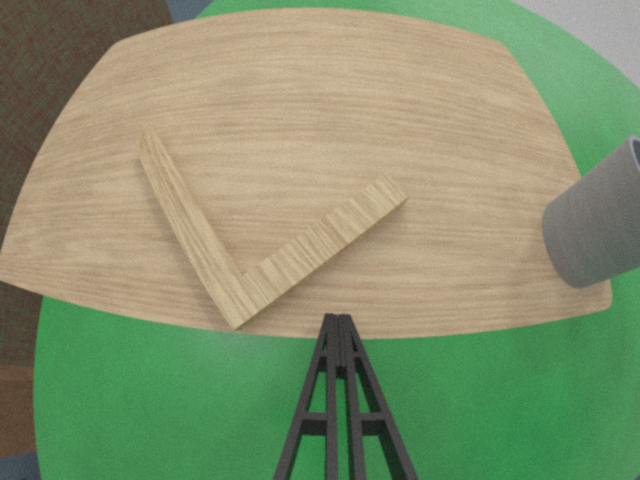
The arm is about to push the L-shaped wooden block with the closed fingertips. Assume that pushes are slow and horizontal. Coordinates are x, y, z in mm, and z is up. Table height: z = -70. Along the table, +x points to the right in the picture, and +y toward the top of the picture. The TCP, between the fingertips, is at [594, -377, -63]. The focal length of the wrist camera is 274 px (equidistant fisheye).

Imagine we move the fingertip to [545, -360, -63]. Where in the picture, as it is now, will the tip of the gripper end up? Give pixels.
[241, 284]

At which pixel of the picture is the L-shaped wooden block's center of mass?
[231, 217]

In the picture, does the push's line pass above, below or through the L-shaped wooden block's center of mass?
Below it

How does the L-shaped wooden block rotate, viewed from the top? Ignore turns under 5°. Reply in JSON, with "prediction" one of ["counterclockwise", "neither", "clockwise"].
{"prediction": "clockwise"}
